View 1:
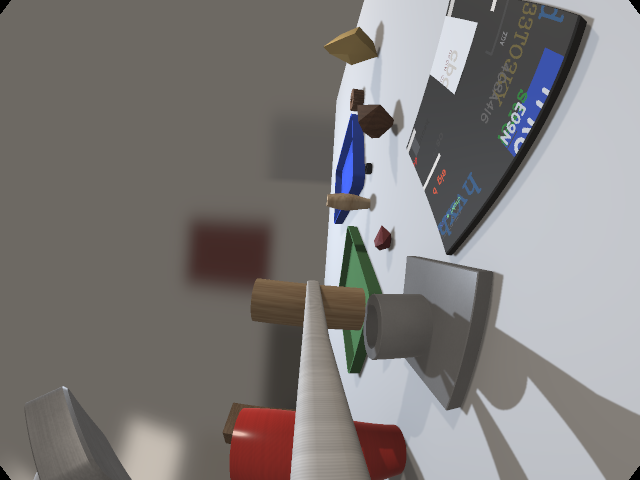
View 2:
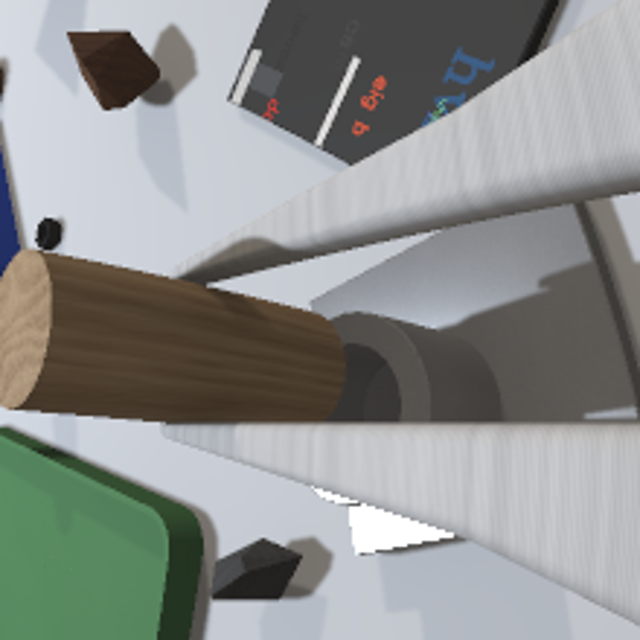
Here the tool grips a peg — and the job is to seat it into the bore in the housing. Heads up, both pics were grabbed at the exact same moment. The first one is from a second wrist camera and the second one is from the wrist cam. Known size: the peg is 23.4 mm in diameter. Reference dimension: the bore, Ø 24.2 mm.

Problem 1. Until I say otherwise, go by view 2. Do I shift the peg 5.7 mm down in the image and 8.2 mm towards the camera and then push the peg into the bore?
Yes. It's already straight, so go ahead.
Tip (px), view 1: [360, 309]
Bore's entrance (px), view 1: [371, 326]
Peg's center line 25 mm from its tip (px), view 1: [314, 306]
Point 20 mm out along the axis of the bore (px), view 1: [334, 326]
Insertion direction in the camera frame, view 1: [1.00, 0.06, 0.05]
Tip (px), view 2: [298, 372]
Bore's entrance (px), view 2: [348, 408]
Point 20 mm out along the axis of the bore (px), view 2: [272, 402]
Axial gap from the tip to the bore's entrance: 5.9 mm
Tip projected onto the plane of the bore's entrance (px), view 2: [319, 374]
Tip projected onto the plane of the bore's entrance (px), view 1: [370, 309]
